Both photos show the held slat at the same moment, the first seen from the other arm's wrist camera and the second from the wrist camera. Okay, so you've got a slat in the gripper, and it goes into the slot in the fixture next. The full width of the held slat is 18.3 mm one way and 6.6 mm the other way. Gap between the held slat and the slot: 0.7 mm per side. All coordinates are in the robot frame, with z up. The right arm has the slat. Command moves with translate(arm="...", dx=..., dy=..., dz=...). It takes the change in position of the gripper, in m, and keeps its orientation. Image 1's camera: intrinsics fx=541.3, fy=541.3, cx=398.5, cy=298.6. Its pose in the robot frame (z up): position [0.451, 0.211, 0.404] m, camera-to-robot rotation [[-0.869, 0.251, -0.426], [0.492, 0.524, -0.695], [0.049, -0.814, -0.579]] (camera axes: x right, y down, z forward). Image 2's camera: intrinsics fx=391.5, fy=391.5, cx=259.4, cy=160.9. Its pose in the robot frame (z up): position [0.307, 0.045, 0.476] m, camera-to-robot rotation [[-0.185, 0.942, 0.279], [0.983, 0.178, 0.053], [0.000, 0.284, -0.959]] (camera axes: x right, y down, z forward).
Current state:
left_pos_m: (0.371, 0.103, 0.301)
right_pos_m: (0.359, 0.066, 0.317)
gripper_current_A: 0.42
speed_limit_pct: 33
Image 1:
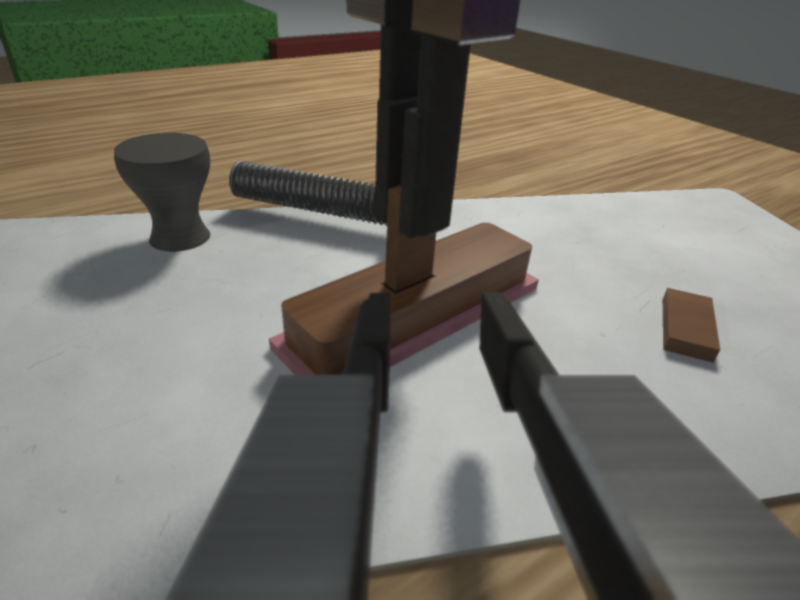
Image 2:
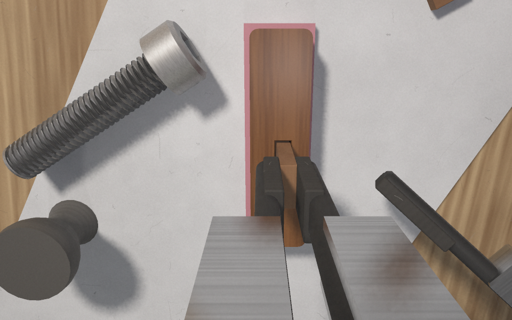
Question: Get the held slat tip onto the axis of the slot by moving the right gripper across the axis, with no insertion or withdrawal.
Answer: translate(arm="right", dx=0.000, dy=0.000, dz=0.000)

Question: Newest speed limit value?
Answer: 33%

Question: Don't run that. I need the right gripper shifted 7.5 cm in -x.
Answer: translate(arm="right", dx=-0.075, dy=0.000, dz=0.000)
